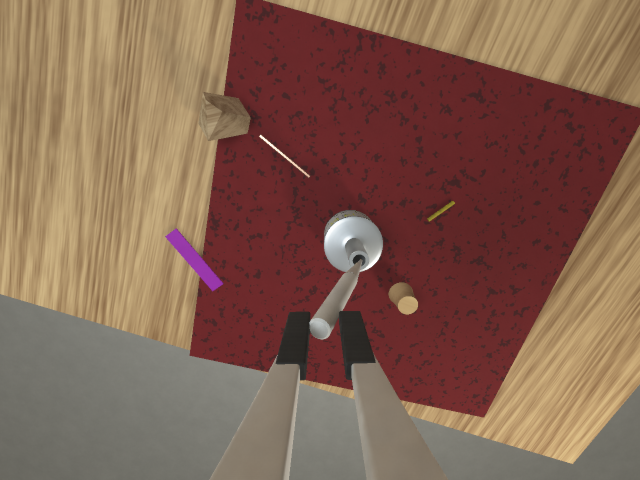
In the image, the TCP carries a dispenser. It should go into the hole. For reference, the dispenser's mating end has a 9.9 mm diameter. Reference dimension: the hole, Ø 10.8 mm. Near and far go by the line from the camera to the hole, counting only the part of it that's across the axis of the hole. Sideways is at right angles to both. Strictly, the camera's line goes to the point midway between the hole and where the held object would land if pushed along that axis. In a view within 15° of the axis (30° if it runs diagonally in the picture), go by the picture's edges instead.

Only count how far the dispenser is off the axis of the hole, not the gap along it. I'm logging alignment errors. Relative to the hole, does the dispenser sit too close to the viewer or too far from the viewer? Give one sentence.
It sits too close to the viewer.
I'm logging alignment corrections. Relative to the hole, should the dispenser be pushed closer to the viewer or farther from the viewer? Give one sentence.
It should be pushed farther from the viewer.
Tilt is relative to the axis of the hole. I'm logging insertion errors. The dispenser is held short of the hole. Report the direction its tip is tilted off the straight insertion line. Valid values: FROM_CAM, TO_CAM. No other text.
FROM_CAM
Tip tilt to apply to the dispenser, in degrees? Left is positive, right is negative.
+17°
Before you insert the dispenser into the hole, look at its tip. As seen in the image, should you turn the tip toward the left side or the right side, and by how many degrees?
The left side, 17 degrees
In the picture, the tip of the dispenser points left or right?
right
